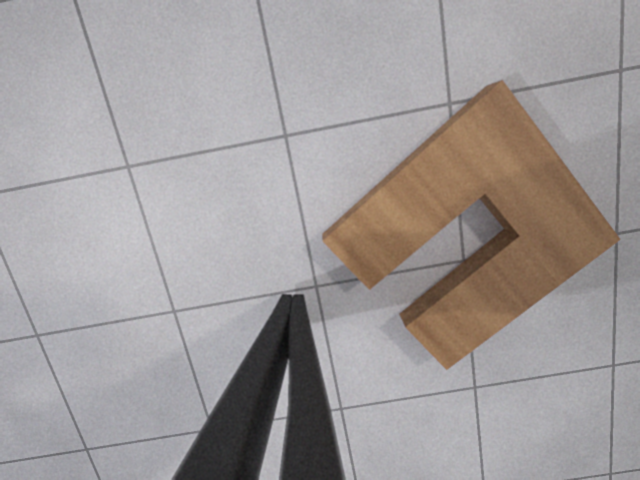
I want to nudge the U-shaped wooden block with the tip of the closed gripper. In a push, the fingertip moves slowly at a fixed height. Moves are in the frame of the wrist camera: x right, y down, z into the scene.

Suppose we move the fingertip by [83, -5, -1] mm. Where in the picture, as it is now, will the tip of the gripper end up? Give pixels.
[507, 301]

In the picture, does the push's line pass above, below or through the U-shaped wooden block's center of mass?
Below it

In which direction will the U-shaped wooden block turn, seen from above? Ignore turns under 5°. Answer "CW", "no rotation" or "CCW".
CCW
